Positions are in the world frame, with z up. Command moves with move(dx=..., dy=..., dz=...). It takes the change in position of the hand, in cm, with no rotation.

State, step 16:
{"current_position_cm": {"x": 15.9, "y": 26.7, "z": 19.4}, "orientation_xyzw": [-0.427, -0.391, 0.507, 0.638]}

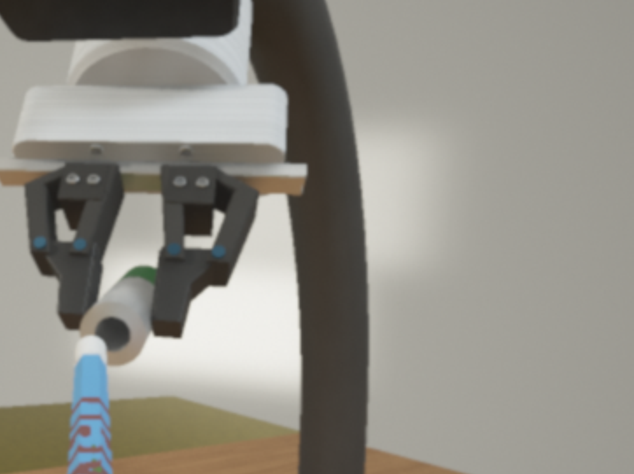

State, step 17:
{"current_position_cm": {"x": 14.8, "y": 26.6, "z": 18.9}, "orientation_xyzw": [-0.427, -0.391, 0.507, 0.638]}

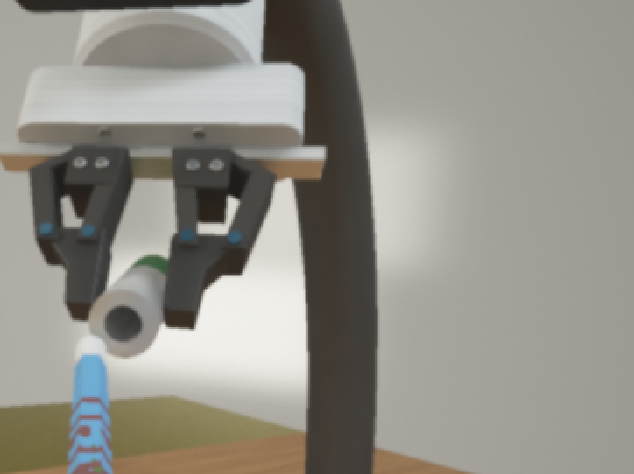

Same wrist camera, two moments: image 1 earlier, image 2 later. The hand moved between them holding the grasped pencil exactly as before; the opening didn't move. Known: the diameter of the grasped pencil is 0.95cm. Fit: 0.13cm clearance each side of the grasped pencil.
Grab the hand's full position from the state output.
{"x": 14.8, "y": 26.6, "z": 18.9}

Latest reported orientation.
[-0.427, -0.391, 0.507, 0.638]
